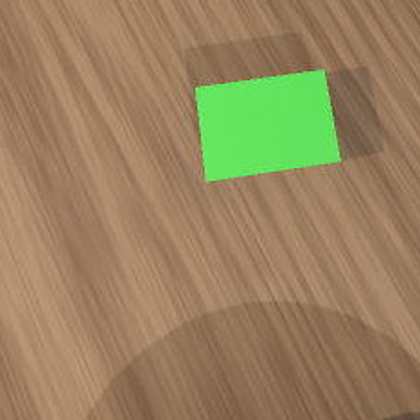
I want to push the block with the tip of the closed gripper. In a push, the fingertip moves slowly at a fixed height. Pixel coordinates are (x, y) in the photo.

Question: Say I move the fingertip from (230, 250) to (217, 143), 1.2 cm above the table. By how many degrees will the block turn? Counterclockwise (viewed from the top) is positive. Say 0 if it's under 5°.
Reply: -28
